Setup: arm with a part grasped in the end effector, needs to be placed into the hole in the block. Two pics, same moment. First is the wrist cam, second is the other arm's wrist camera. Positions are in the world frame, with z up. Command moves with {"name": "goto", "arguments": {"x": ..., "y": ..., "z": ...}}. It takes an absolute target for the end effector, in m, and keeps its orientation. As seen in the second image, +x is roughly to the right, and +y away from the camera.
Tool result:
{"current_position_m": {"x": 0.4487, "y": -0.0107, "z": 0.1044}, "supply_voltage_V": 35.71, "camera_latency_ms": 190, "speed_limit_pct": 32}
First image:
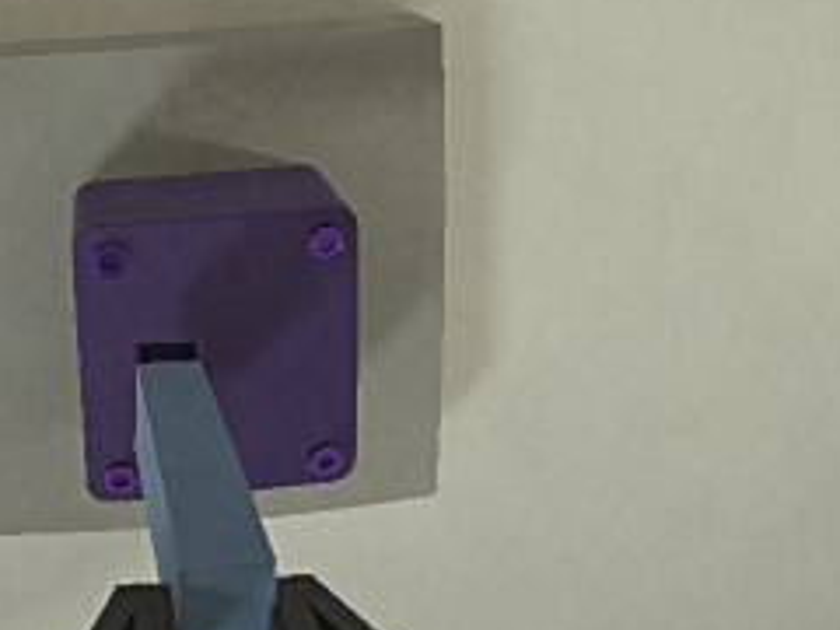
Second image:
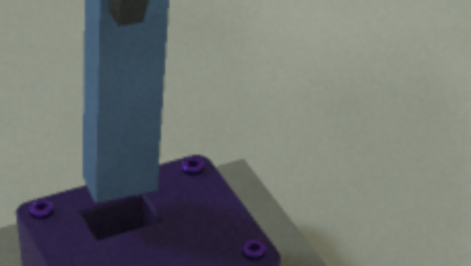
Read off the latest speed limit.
32%
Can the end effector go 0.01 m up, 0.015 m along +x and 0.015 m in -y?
{"name": "goto", "arguments": {"x": 0.4637, "y": -0.0257, "z": 0.1144}}
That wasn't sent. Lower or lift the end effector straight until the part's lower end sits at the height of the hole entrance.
{"name": "goto", "arguments": {"x": 0.4487, "y": -0.0107, "z": 0.0964}}
